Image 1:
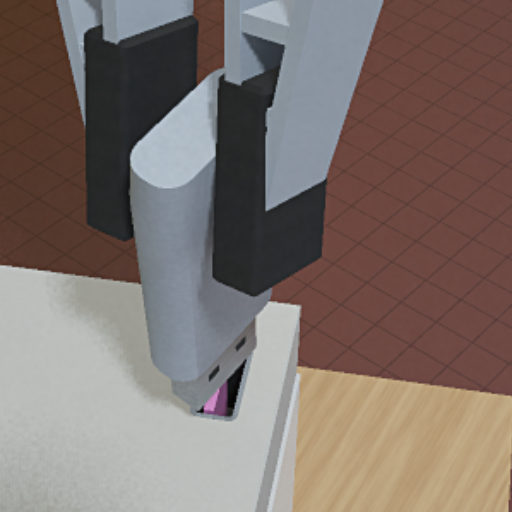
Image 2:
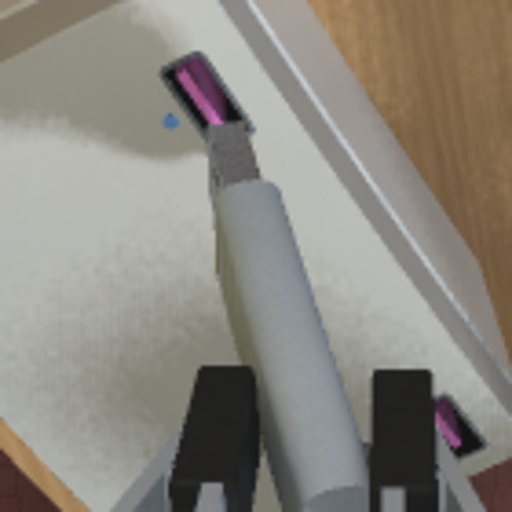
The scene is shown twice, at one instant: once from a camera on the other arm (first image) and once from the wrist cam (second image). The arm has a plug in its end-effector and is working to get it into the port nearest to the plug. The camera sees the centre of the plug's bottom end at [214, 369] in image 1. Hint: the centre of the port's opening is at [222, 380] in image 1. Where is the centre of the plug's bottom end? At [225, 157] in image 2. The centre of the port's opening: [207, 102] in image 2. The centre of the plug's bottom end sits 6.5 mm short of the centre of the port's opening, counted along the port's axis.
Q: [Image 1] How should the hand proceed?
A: Tilt the plug's back end 16° to the far side, pivoting on its tip. Roll it 29° counterclockwise, as seen from its back end. Move the plug 1.0 mm right and 4.2 mm to the far side. Then slide it straight in.
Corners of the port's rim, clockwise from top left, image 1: [213, 345], [248, 350], [232, 417], [194, 412]
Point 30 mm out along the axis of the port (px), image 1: [224, 208]
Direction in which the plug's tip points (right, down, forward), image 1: [-0.02, 0.54, 0.84]
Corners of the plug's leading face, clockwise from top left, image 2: [206, 123], [244, 119], [244, 188], [208, 193]
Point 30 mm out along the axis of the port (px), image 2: [212, 245]
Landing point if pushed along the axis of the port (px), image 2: [224, 128]
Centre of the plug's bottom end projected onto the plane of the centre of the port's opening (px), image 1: [214, 404]
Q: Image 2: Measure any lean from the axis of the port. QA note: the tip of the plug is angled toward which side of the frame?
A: Left
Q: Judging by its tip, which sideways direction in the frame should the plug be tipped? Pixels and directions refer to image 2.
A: Right
